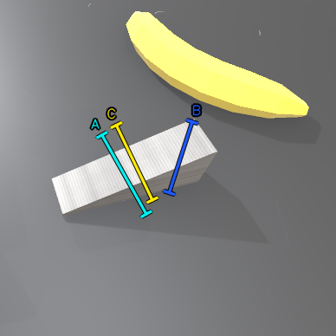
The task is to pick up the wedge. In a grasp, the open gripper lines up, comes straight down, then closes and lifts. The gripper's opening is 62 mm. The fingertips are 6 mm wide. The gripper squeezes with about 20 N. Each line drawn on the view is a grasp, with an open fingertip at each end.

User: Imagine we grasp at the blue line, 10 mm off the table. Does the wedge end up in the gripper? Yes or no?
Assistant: No
